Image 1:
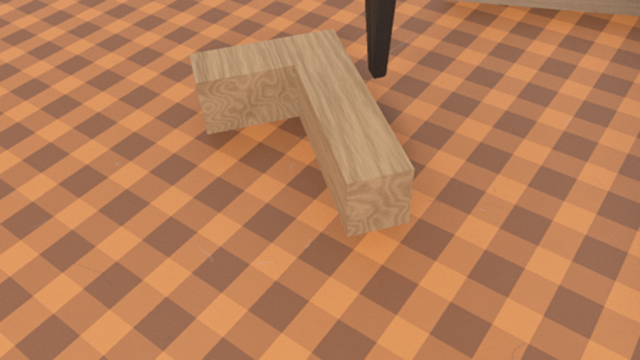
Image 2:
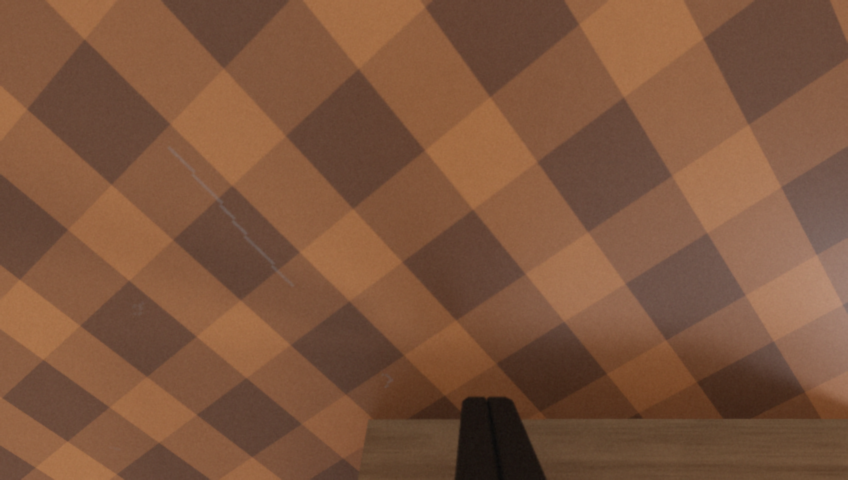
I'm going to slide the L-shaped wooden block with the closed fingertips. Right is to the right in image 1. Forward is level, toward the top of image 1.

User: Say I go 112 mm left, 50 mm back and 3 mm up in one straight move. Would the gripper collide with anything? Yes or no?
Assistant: Yes
